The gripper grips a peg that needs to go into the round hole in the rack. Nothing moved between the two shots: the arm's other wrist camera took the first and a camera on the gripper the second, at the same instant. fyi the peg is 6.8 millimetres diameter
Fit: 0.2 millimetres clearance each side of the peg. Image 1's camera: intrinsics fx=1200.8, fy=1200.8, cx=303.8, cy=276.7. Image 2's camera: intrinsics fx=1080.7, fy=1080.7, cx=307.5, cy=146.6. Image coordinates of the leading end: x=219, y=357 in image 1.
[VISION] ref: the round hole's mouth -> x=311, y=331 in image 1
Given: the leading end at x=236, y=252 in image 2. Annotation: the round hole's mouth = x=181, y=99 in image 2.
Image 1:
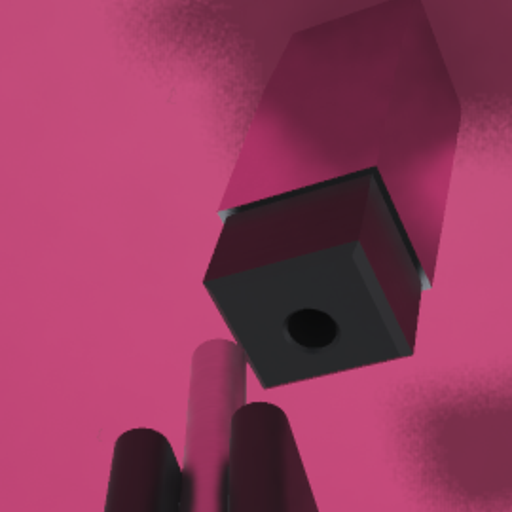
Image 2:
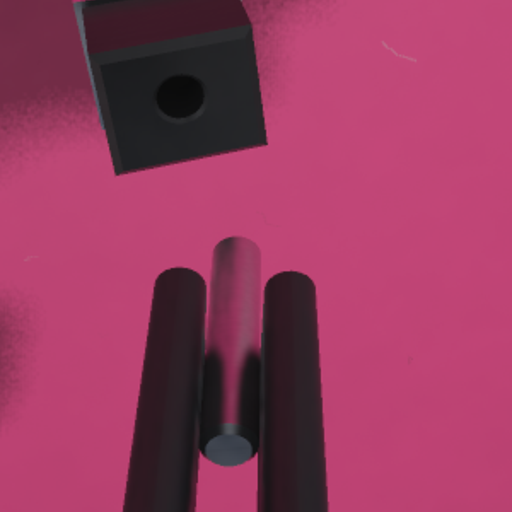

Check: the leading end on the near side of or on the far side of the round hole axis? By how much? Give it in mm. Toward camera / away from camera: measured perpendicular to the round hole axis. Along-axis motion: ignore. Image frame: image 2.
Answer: Far side, 14 mm
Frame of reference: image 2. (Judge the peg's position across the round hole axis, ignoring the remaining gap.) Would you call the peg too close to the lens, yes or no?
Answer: No
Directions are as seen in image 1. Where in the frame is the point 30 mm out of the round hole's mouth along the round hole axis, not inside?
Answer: x=275, y=485
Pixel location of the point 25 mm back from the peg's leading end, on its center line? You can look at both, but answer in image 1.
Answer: x=212, y=496
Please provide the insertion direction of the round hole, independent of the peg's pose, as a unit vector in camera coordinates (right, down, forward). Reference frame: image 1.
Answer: [0.15, -0.59, 0.79]
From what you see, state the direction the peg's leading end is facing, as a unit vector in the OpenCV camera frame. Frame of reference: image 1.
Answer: [-0.03, -0.53, 0.85]
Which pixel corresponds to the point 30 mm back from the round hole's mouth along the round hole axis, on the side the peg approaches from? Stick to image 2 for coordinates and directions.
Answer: x=212, y=209
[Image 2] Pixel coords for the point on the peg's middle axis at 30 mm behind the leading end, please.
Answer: x=230, y=410
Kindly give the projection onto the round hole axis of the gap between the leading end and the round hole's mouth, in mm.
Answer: 21 mm
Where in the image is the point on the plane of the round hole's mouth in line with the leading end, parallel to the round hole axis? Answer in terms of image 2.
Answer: x=213, y=174
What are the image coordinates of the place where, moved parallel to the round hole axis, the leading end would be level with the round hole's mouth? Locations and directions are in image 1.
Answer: x=251, y=259
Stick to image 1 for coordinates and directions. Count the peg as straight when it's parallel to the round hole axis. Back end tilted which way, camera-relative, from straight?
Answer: Toward the camera.
